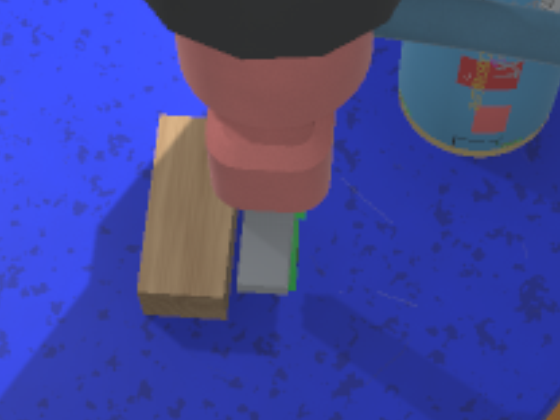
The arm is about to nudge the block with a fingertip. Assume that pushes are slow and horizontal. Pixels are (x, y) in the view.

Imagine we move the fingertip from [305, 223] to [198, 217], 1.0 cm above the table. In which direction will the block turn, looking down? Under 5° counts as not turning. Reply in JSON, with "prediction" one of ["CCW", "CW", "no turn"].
{"prediction": "no turn"}
